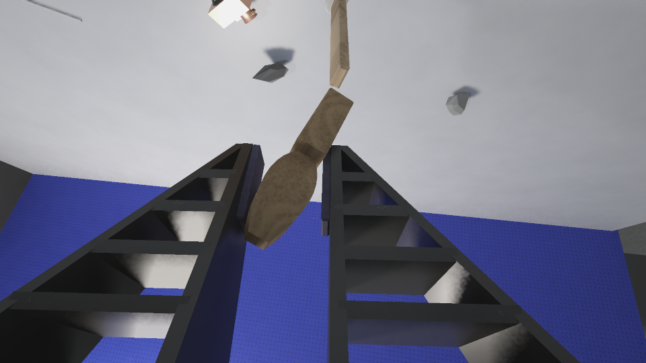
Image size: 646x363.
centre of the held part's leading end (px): (333, 109)
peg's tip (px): (339, 78)
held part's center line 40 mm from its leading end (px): (269, 217)
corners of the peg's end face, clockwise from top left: (340, 66), (348, 69), (338, 88), (331, 86)
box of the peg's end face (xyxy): [331, 66, 348, 88]
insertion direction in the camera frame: [0.03, -0.80, 0.60]
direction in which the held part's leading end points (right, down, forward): [0.36, -0.72, 0.59]
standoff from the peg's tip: 17 mm
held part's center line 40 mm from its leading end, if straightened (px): (332, 232)
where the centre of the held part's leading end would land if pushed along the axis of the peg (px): (333, 76)
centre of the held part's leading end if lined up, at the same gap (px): (339, 111)
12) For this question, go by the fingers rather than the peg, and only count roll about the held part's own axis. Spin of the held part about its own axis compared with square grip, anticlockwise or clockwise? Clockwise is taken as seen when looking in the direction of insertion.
clockwise
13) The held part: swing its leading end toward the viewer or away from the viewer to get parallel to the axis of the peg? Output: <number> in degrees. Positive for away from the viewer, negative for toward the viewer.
-3
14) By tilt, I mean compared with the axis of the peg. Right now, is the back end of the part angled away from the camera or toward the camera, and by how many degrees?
Toward the camera, 3 degrees
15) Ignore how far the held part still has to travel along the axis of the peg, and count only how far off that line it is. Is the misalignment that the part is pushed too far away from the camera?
No
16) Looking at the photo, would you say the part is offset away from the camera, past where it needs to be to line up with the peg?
No
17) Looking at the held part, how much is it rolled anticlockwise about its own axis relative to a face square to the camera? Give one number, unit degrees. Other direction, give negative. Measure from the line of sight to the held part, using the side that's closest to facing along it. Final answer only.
-1
